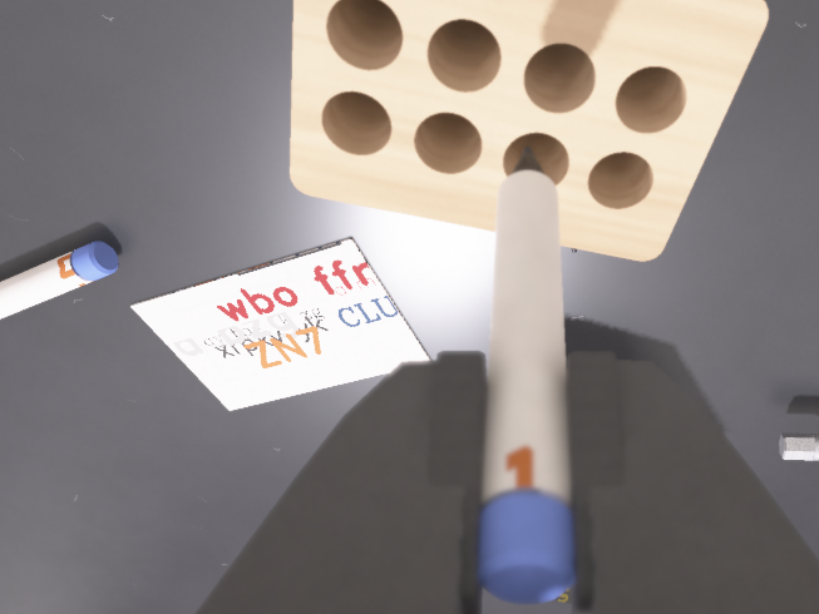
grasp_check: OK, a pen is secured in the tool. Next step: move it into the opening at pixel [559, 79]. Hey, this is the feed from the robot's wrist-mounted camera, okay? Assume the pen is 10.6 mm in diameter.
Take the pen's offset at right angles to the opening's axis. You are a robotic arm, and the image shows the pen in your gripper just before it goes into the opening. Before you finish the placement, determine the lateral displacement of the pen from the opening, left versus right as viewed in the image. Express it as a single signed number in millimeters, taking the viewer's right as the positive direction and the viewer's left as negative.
-6 mm
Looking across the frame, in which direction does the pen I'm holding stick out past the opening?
To the left.
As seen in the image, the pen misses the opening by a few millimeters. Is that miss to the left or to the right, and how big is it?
To the left, 6 mm
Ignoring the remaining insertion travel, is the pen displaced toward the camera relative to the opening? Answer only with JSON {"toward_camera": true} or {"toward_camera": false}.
{"toward_camera": false}
